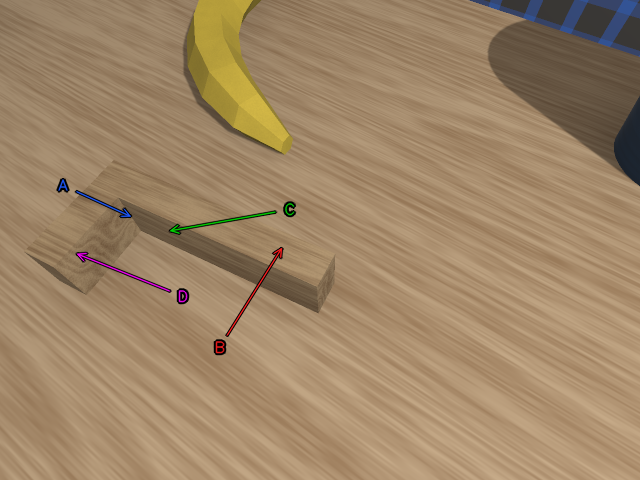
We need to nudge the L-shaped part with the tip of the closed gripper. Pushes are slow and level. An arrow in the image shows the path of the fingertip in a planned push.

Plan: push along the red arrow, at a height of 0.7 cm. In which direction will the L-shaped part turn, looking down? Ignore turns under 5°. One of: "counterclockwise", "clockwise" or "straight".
counterclockwise
